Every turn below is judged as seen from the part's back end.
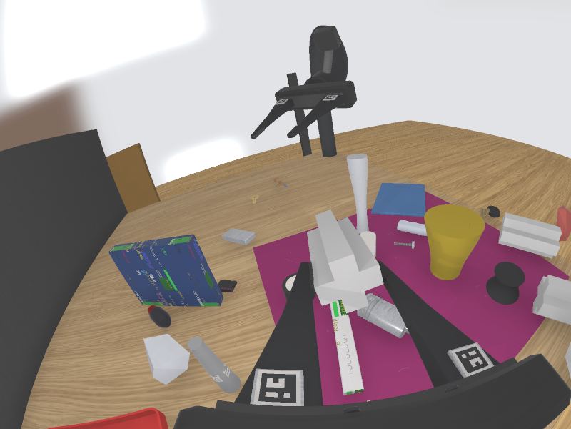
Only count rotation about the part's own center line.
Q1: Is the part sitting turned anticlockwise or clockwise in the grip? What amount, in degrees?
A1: anticlockwise, 21°
